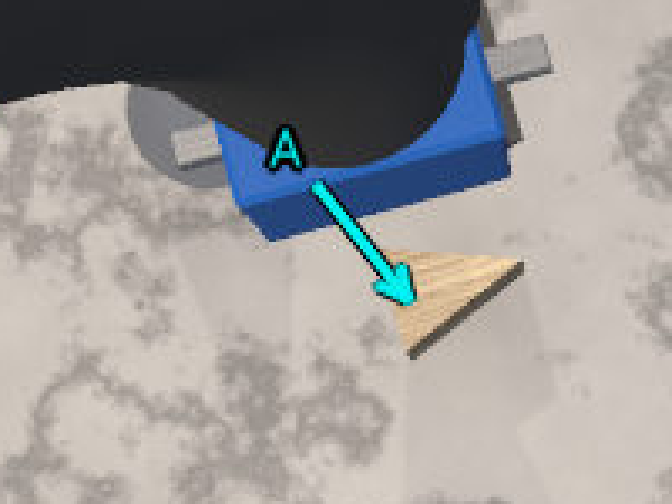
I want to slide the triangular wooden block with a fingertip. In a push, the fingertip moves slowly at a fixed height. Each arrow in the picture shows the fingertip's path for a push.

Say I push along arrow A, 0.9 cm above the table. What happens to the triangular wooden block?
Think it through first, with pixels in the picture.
The push goes from (318, 187) to (407, 298).
In the picture, it goes mostly down.
The center of mass is at (437, 292).
The push's line passes left of the center of mass.
Pushing down, left of the center of mass, turns it counterclockwise.
Answer: It slides, and turns counterclockwise by about 40° (seen from above).
